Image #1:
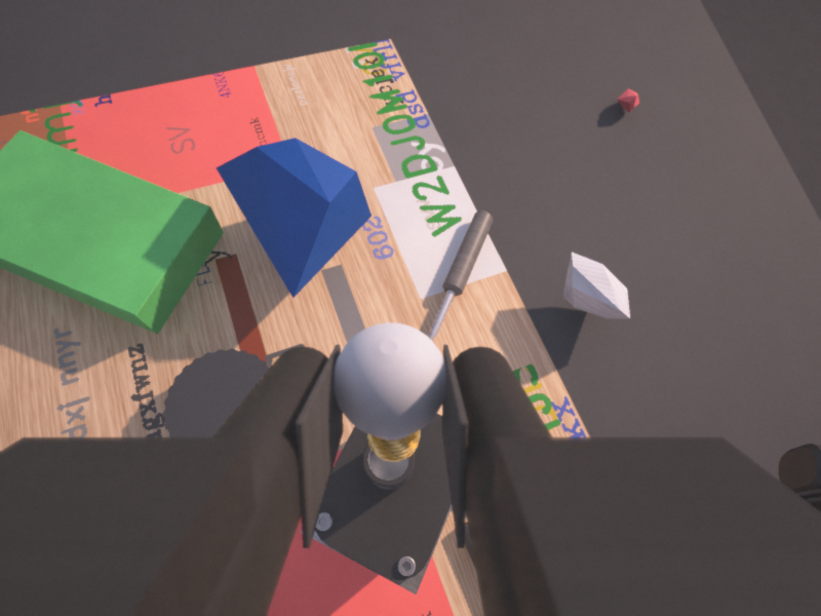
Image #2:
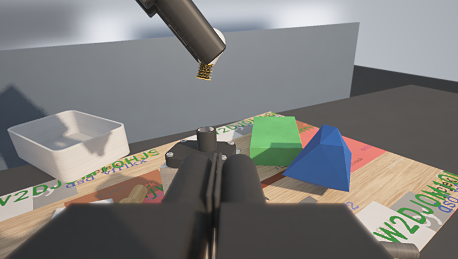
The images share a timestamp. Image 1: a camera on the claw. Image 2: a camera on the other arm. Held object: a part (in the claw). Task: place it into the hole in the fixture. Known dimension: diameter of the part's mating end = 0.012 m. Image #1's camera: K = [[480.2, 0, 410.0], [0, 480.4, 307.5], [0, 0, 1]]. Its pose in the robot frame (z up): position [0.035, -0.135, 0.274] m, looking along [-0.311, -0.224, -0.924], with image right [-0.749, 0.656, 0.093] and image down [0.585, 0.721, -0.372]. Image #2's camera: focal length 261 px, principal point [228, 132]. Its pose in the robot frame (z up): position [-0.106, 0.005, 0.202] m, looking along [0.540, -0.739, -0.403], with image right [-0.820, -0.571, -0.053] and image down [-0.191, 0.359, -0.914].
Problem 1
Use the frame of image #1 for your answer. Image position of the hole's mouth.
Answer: [388, 458]
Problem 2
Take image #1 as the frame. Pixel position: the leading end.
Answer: [394, 438]
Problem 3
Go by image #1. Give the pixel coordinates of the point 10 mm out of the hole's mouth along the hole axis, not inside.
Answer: [387, 454]
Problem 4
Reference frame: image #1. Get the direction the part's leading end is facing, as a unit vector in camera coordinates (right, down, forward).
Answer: [0.00, 0.64, 0.77]
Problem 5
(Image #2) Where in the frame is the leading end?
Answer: [203, 79]
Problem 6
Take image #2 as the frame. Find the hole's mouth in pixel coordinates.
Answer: [206, 129]
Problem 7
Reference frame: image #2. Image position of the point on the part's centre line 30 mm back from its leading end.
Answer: [211, 37]
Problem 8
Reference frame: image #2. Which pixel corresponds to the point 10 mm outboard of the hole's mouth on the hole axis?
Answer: [205, 117]
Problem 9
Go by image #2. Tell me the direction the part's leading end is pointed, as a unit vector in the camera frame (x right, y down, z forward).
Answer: [-0.23, 0.94, 0.24]
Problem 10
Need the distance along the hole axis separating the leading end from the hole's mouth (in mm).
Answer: 39.9 mm
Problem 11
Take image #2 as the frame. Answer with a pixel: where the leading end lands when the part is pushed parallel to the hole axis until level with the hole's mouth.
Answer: [206, 130]
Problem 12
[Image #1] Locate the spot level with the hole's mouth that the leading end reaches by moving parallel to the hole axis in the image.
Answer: [396, 459]
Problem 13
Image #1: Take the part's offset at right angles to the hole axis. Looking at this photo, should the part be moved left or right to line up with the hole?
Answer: It should be moved left.
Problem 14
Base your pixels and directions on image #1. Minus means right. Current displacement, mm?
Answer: -2.4 mm
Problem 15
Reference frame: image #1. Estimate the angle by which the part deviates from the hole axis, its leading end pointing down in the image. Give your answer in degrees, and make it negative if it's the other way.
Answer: 16
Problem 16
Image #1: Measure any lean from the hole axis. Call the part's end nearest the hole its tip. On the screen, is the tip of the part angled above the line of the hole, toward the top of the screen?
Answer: No
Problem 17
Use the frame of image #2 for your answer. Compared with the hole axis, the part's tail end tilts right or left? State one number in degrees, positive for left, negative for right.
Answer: -16
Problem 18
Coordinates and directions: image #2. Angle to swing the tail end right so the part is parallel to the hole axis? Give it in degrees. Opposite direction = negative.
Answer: -16
